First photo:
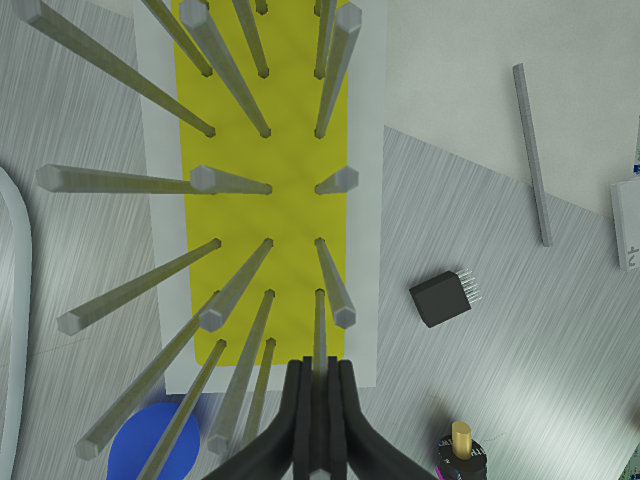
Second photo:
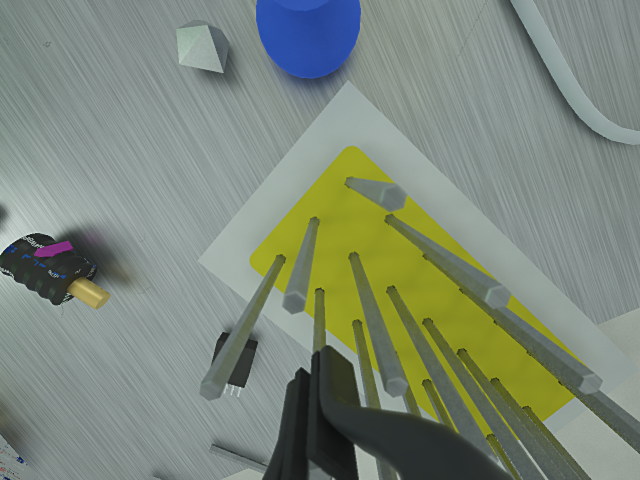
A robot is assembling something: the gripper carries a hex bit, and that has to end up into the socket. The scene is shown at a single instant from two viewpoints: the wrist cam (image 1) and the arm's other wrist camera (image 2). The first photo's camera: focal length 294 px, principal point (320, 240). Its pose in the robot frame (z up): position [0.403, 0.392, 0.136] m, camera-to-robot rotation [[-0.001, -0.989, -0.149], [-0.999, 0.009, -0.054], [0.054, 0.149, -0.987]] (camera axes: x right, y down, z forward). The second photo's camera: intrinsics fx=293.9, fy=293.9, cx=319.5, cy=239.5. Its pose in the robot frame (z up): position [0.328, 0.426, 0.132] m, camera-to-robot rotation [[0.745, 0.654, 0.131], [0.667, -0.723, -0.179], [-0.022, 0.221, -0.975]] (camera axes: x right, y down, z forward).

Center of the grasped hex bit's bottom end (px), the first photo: (319, 294)
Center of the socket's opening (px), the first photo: (319, 293)
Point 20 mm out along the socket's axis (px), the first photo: (322, 310)
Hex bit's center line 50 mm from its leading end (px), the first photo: (319, 358)
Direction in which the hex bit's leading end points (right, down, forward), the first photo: [0.00, -0.17, 0.99]
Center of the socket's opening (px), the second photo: (319, 292)
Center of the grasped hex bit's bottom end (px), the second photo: (319, 293)
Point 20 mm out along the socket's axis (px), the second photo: (318, 313)
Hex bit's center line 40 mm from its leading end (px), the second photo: (319, 339)
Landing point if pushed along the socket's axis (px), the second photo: (319, 292)
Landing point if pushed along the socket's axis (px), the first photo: (319, 293)
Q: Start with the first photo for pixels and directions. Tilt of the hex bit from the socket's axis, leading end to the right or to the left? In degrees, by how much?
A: Right, 3°
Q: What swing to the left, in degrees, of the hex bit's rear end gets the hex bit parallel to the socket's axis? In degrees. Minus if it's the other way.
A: -3
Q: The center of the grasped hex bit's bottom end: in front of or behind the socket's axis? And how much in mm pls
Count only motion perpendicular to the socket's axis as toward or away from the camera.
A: 0 mm
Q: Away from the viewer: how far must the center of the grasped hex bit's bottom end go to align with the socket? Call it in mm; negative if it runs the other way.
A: 0
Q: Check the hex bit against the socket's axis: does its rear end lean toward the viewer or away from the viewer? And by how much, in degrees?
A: Away, 1°
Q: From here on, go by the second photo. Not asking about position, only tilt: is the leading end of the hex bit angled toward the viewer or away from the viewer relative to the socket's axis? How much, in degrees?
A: Away, 3°
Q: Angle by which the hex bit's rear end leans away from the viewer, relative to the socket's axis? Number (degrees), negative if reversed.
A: -3
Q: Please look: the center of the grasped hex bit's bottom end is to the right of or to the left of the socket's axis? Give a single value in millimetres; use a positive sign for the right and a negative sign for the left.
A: 0
